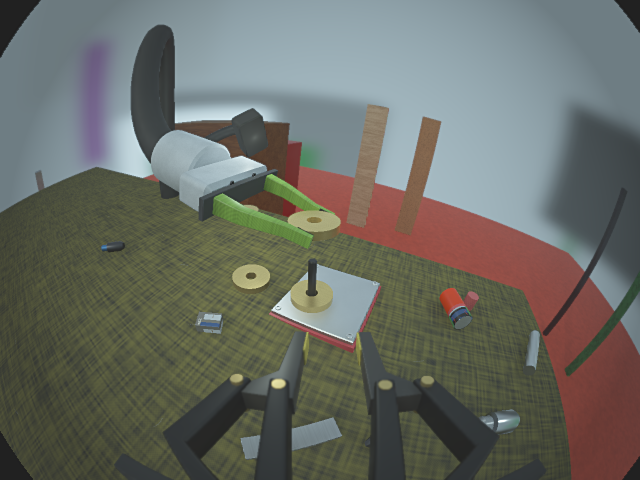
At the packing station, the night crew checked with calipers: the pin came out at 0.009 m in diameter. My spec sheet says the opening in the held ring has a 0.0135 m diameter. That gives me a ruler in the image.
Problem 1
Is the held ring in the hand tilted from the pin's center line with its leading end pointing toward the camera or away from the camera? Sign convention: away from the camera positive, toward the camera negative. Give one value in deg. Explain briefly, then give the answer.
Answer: If it were straight, the held ring would be seen about 65° from end-on
It's seen about 64° from end-on
Its back end leans 65 - 64 = 1° toward the camera, so its leading end points away from the camera
=> 1
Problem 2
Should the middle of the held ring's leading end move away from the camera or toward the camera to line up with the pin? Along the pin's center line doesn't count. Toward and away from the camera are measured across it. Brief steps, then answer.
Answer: Leading end at (314, 228), pin at (312, 260)
Gap along the axis ≈ 35.8 mm
Pushed straight on, it lands at (312, 262)
Its miss has a component of 2.0 px toward the camera
Scale that way ≈ 0.56 px/mm
Offset = 2.0 / 0.56 = 3.6 mm
=> away
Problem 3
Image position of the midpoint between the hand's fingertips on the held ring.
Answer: (322, 229)
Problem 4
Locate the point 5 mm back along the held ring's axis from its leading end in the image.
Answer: (314, 223)
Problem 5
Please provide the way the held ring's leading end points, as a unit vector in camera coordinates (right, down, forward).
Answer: [-0.05, 0.87, 0.49]
